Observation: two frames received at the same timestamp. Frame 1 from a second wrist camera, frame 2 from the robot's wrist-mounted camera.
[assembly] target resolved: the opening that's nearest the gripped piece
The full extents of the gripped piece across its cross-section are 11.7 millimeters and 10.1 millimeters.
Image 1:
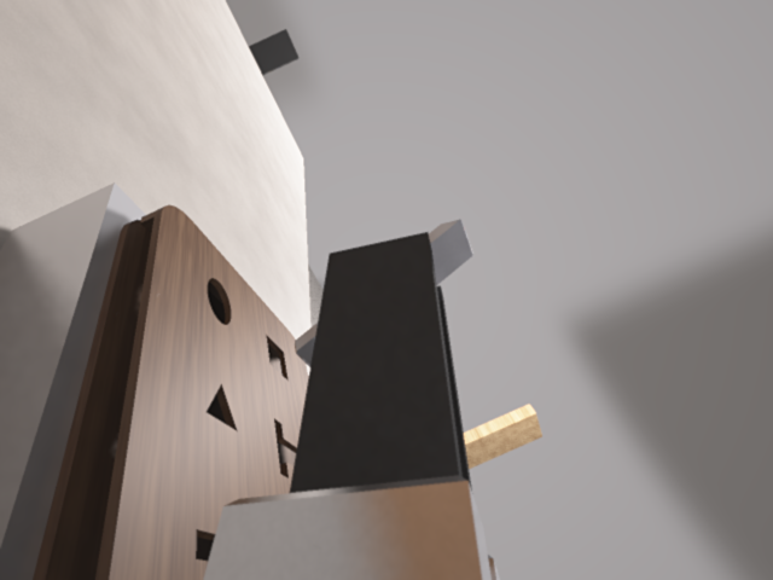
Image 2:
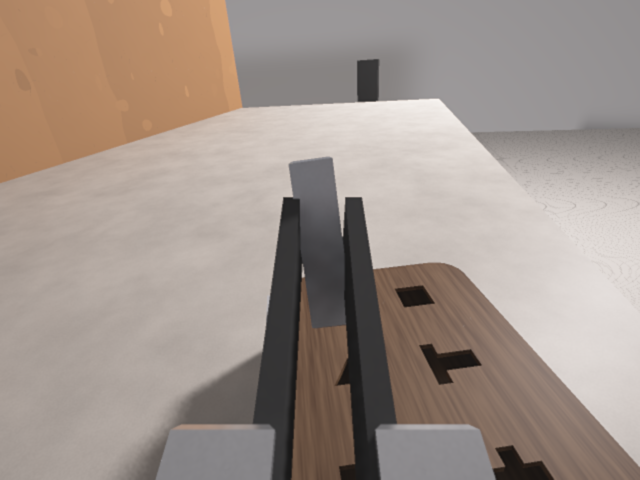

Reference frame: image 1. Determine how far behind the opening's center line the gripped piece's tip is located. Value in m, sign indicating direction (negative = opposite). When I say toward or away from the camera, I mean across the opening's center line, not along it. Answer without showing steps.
-0.0041
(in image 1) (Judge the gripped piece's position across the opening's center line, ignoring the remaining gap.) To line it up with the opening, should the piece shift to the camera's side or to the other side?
the other side
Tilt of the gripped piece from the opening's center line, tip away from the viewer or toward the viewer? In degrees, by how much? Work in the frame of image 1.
9 degrees toward
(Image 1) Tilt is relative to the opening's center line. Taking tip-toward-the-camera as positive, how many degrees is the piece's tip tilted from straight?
9 degrees
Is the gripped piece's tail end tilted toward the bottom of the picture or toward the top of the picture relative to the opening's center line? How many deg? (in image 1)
15 degrees up
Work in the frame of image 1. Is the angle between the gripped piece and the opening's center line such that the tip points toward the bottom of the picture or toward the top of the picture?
Down
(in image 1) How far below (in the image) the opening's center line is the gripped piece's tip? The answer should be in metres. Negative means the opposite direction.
-0.0029
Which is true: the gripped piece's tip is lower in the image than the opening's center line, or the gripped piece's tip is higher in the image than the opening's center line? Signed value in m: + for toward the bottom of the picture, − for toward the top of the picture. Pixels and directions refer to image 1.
-0.0029
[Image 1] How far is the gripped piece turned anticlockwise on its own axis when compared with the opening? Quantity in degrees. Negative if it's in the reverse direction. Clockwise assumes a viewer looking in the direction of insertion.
-7
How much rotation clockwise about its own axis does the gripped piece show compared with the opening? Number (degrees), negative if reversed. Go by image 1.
7
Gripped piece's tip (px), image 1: [303, 358]
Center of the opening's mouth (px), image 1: [222, 408]
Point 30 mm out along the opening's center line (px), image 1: [339, 356]
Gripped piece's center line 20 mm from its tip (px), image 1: [372, 302]
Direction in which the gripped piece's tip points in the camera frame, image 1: [-0.77, 0.62, -0.16]
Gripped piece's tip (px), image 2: [332, 322]
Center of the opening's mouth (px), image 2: [351, 374]
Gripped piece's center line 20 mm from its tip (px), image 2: [323, 256]
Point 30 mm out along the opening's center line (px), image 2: [348, 301]
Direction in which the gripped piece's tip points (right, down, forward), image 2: [0.13, 0.98, 0.18]
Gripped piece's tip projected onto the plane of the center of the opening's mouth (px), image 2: [335, 377]
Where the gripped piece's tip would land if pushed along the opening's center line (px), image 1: [208, 400]
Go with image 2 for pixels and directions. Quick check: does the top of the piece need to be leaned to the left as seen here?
No.
